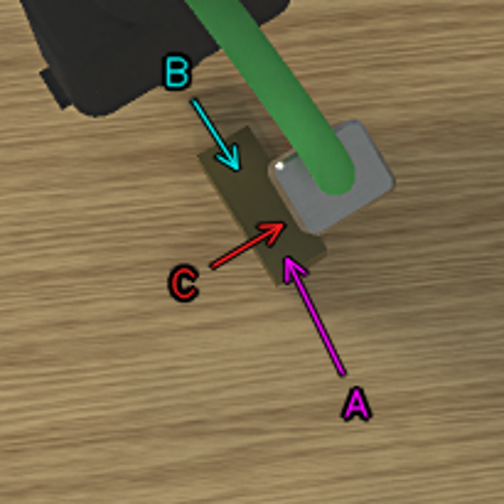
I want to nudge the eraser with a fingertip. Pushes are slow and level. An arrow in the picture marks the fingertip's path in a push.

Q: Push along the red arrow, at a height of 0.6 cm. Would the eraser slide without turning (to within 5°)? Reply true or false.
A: false
